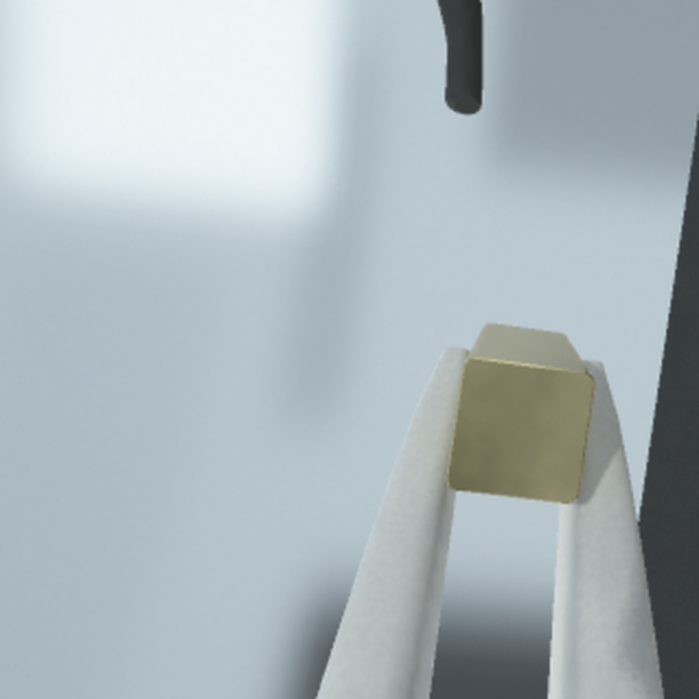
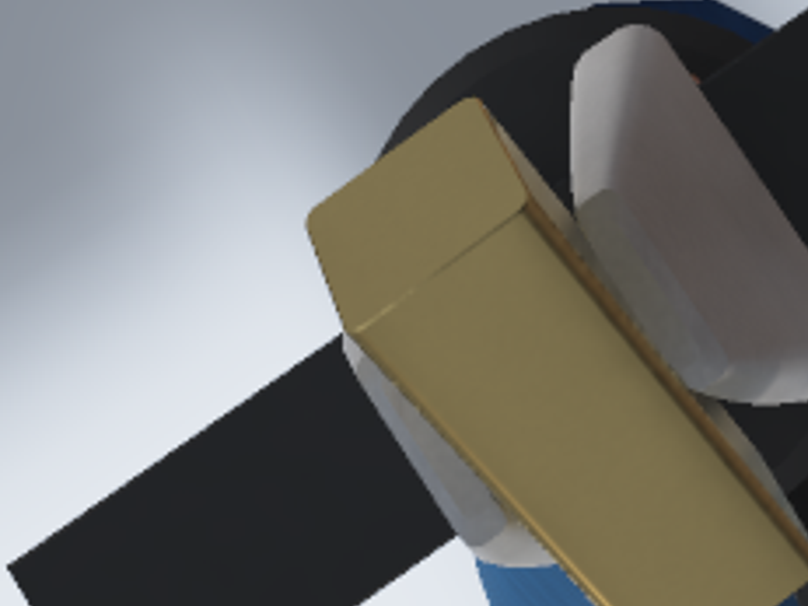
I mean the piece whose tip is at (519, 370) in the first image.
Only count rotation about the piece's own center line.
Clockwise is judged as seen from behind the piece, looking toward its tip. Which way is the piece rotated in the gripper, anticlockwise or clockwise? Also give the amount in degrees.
2.4° clockwise

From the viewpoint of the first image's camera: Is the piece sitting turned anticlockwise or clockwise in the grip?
clockwise
